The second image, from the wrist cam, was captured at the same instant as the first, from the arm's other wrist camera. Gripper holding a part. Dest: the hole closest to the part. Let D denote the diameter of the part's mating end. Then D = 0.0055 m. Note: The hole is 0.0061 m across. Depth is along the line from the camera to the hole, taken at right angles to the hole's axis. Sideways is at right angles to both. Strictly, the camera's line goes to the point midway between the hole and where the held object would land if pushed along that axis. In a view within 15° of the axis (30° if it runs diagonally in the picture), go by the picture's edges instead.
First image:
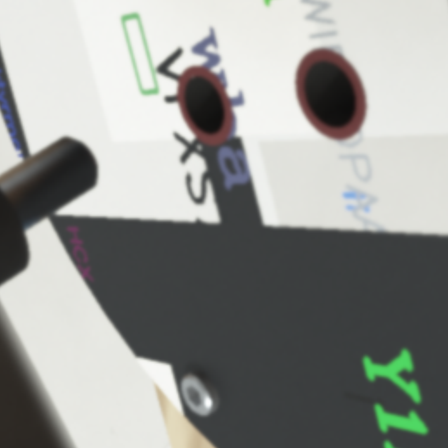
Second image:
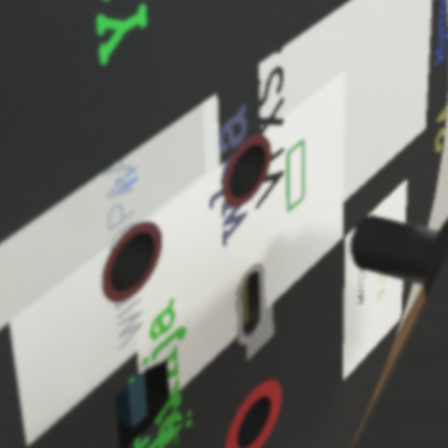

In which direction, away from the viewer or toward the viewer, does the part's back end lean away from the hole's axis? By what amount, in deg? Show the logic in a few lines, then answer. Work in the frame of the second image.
Tip at (360, 240)
10 mm back along its center line: (446, 261)
If it were straight, that would be at (446, 276)
The difference has a component of 4.5 px toward the viewer
At about 3.73 px/mm, that's 4.5 / 3.73 = 1.2 mm
Its back end leans asin(1.2 / 10) = 7° that way, so its tip points away from the viewer
Answer: 7° toward

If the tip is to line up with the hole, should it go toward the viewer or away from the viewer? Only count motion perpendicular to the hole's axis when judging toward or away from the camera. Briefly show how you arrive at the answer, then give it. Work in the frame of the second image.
The second image: tip at (360, 240), hole at (247, 170)
The first image: tip at (84, 158), hole at (204, 105)
Let g be the gap along the axis, d the offset away from the second image's camera, and s the offset downward in the second image
s ≈ 2.0 mm
In the second image it looks 13.1 mm out along the axis: 0.86 g + 0.51 d = 13.1
In the first image it looks 0.8 mm across the axis (down is positive): -0.81 d - 0.58 s = 0.8
Solving: g = 16.7 mm, d = -2.4 mm
Answer: Away

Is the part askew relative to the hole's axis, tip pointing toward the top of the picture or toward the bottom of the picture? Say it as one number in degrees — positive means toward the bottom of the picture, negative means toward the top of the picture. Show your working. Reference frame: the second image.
Tip at (360, 240)
10 mm back along its center line: (446, 261)
If it were straight, that would be at (446, 276)
The difference has a component of 13.9 px toward the top of the picture
At about 10.55 px/mm, that's 13.9 / 10.55 = 1.3 mm
Its back end leans asin(1.3 / 10) = 7° that way, so its tip points toward the bottom of the picture
Answer: 7
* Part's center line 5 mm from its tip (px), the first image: (42, 184)
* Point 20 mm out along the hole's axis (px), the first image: (36, 167)
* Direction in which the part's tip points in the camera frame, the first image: [0.80, -0.47, 0.38]
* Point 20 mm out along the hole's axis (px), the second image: (405, 237)
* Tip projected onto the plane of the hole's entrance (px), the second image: (229, 183)
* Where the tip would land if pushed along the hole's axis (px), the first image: (224, 106)
